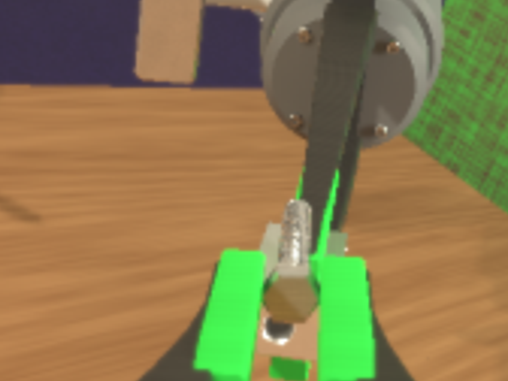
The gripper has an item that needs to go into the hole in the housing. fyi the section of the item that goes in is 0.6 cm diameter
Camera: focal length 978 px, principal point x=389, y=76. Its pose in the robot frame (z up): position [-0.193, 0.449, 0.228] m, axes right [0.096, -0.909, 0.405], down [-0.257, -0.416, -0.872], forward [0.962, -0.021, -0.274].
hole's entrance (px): x=278, y=328
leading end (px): x=297, y=212
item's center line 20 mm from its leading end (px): x=294, y=246
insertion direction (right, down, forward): [0.02, -0.26, 0.97]
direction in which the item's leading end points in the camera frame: [-0.07, -0.20, 0.98]
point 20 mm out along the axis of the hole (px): x=265, y=376
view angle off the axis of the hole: 30°
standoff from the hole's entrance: 8 mm
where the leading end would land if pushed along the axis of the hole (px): x=301, y=198
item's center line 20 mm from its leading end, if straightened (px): x=285, y=252

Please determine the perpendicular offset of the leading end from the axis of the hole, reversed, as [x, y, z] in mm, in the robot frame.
[-0.5, -7.6, -31.6]

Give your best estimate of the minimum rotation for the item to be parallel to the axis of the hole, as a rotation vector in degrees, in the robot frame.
[0, -5, -3]

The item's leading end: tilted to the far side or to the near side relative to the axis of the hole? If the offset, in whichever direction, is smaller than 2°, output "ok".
far side

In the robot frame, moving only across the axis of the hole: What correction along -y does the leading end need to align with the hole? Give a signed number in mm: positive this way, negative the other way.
8

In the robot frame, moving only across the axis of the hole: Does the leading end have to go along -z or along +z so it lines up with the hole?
-z

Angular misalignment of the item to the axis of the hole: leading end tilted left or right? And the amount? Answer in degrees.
4° left

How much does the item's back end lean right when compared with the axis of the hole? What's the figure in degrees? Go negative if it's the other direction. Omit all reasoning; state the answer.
4

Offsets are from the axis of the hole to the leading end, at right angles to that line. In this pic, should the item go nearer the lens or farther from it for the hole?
Farther

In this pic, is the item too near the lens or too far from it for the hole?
Too near
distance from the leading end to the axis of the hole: 33 mm
